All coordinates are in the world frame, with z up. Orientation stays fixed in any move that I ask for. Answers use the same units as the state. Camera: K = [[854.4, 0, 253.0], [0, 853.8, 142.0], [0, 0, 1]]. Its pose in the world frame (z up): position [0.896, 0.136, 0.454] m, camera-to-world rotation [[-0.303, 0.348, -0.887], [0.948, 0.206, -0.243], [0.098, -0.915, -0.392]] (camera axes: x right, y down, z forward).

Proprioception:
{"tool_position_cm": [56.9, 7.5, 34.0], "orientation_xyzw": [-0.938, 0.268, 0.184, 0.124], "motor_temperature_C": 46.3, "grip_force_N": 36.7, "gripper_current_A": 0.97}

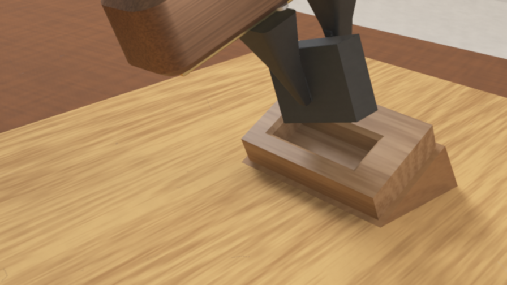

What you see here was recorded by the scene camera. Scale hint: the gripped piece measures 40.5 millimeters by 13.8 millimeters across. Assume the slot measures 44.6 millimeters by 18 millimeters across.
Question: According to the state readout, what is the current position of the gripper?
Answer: [56.9, 7.5, 34.0]
